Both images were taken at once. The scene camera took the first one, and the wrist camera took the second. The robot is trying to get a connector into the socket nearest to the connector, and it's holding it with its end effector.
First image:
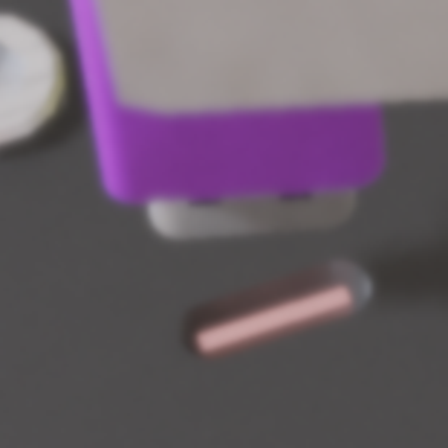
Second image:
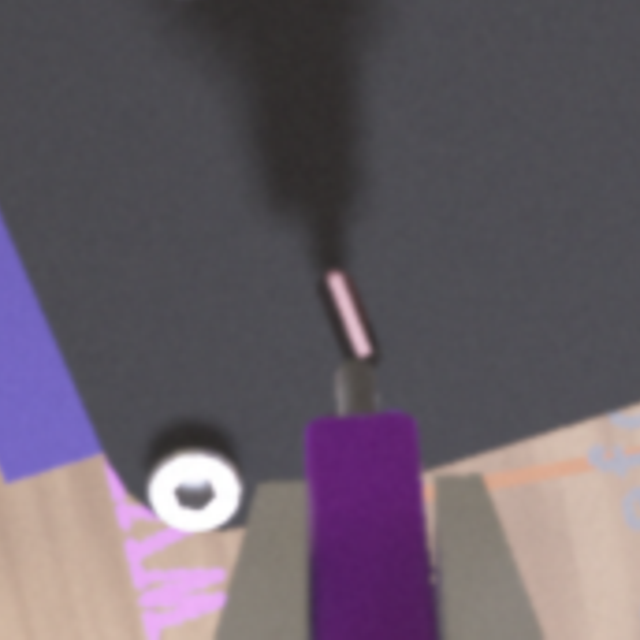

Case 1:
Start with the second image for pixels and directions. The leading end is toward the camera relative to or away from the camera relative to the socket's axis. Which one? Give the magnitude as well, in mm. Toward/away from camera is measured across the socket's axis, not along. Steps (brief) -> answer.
The second image: leading end at (356,409), socket at (349,322)
The first image: leading end at (253,209), socket at (274,309)
Let g be the gap along the axis, d the offset away from the second image's camera, and s the offset to the right in the second image
s ≈ 0.3 mm
In the second image it looks 5.5 mm out along the axis: 0.55 g + 0.83 d = 5.5
In the first image it looks -0.7 mm across the axis (right is positive): -1.0 d + 0.01 s = -0.7
Solving: g = 8.9 mm, d = 0.7 mm
So: away, 0.7 mm
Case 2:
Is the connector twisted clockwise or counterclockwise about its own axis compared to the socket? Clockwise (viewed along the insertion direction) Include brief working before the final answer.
Across its leading end, its midline runs from (337,411) to (375,408)
Matched to the socket, that would run from (338,415) to (374,403)
So it's rolled about 17° clockwise
So: clockwise
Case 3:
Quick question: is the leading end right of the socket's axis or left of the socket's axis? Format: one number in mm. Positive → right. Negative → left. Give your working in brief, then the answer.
Leading end at (356,409), socket at (349,322)
Gap along the axis ≈ 8.9 mm
Pushed straight in, it lands at (354,330)
Its miss has a component of 4.3 px right
Scale that way ≈ 14.37 px/mm
Offset = 4.3 / 14.37 = 0.3 mm
So: 0.3
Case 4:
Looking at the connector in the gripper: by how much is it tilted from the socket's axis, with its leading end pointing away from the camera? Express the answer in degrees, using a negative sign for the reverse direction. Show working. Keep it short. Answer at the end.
Leading end at (356,409)
10 mm back along its center line: (364,513)
If it were straight, that would be at (360,508)
The difference has a component of 5.0 px away from the camera
At about 13.71 px/mm, that's 5.0 / 13.71 = 0.4 mm
Its back end leans asin(0.4 / 10) = 2° that way, so its leading end points toward the camera
So: -2
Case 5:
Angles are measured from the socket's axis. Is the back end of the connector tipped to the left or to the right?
right
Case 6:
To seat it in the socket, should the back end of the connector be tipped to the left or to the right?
left
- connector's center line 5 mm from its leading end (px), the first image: (245,148)
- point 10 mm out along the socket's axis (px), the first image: (269,188)
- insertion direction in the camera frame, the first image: [0.03, 0.43, 0.90]
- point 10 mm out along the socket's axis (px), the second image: (352,410)
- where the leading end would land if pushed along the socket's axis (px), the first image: (258,316)
